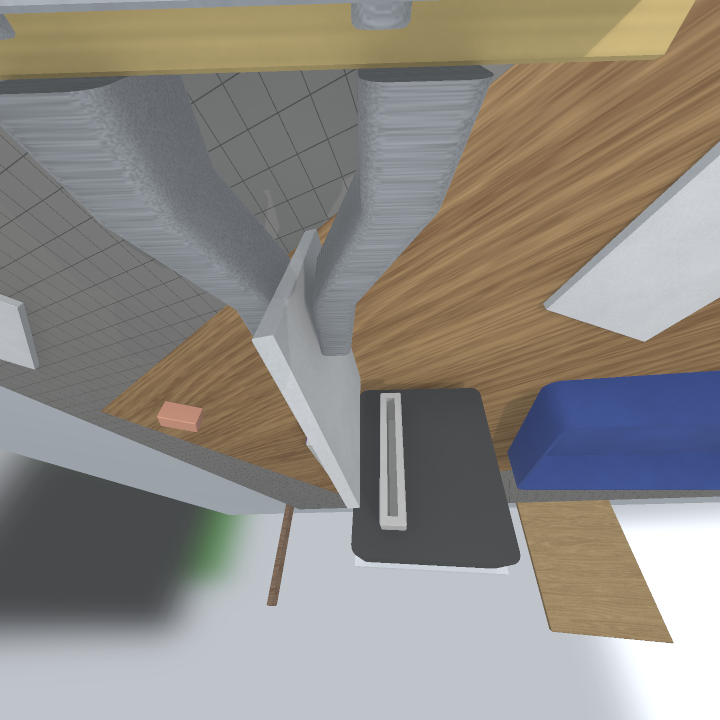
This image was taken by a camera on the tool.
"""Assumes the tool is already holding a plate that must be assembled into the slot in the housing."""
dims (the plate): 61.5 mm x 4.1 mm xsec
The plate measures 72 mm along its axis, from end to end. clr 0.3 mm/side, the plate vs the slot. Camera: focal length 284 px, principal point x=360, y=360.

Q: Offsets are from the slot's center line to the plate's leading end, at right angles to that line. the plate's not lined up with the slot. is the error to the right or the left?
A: to the left
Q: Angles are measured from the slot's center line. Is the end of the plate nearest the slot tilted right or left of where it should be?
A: right
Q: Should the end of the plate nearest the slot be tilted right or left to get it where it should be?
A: left
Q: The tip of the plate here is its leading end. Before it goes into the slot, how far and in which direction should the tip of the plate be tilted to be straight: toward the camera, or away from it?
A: 11° away from the camera
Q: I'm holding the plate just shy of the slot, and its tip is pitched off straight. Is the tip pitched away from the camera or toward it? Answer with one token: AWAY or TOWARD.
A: TOWARD
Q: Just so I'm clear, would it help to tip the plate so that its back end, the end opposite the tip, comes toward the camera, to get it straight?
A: Yes
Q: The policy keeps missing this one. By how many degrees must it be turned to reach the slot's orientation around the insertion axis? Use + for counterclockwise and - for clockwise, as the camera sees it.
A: -4°
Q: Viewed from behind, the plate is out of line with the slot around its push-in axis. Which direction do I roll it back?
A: Clockwise
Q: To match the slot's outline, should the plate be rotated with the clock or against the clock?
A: with
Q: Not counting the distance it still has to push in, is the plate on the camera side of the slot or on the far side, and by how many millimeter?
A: On the camera side, 3.3 mm.
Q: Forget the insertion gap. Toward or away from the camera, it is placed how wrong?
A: Too much toward the camera
